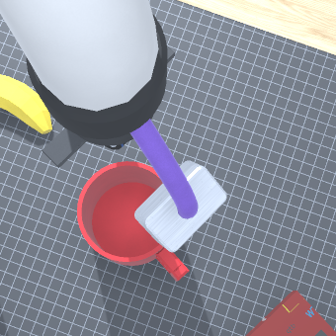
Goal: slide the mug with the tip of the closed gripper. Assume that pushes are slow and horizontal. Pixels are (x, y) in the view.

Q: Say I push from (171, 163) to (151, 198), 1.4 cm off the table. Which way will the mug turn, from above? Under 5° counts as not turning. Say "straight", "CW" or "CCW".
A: straight
